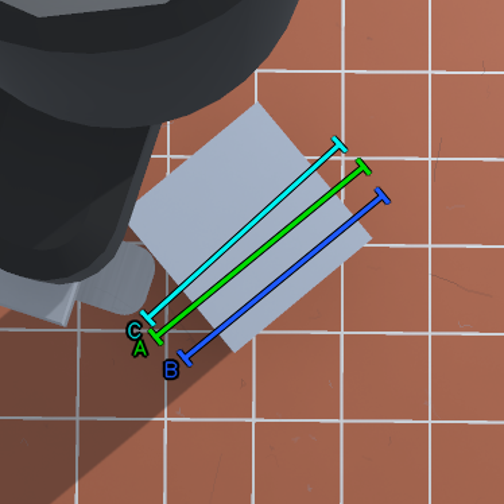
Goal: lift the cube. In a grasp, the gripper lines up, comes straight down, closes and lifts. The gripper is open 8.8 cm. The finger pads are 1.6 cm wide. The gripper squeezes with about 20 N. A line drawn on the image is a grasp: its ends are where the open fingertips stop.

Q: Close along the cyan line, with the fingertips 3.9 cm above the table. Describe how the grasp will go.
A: It's held firmly, and lifts cleanly.
